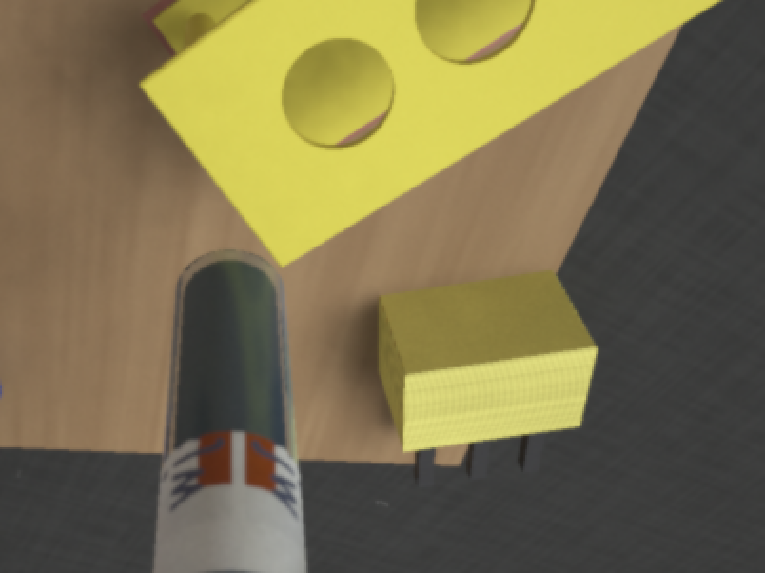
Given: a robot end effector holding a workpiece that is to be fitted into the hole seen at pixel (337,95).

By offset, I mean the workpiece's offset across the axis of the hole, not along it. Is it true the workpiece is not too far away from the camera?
No
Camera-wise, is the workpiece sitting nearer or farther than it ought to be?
farther
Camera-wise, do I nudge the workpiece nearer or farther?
nearer
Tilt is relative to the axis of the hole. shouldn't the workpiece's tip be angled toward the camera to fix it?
no
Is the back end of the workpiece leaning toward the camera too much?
No
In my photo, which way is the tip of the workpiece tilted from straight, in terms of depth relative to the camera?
Toward the camera
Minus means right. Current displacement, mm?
17.3 mm
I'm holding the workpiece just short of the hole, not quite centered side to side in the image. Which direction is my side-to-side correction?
Rightward.
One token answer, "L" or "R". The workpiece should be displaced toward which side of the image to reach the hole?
R
